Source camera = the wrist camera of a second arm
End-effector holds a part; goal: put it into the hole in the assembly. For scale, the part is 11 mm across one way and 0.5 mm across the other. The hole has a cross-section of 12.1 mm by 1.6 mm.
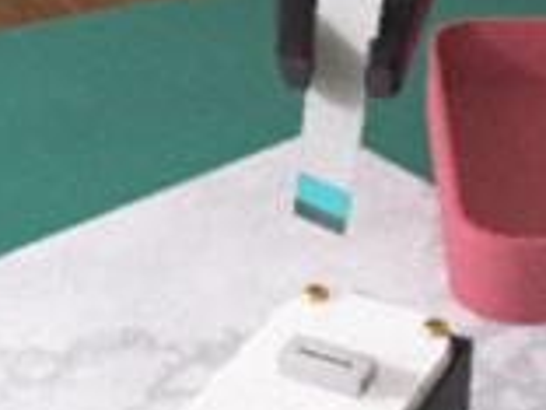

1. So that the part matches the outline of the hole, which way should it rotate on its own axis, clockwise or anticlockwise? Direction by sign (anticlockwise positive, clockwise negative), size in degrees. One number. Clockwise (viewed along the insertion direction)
+1

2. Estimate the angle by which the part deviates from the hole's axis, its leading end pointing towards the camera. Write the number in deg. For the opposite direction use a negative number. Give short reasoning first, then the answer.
If it were straight, the part would be seen about 59° from end-on
It's seen about 54° from end-on
Its rear end leans 59 - 54 = 5° nearer to the camera, so its leading end points further from the camera
Answer: -5

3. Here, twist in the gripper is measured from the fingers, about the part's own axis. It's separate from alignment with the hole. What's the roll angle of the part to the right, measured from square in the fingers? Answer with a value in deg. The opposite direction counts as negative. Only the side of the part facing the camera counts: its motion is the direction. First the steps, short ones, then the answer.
Across its leading end, its midline runs from (293, 214) to (344, 236)
Square in the fingers, that would run from (289, 219) to (347, 230)
So it's rolled about 20° to the left
Answer: -20

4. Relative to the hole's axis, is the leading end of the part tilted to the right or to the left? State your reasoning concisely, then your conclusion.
Leading end at (318, 225)
30 mm back along its center line: (338, 82)
If it were straight, that would be at (311, 73)
The difference has a component of 25.9 px to the right
At about 5.87 px/mm, that's 25.9 / 5.87 = 4.4 mm
Its rear end leans asin(4.4 / 30) = 8° that way, so its leading end points to the left
Answer: Left

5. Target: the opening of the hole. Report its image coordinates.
(326, 356)

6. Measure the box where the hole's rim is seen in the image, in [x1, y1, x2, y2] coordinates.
[298, 346, 354, 366]

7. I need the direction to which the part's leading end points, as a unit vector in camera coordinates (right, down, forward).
[-0.16, 0.70, 0.70]

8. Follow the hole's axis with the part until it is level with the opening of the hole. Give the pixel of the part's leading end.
(324, 352)
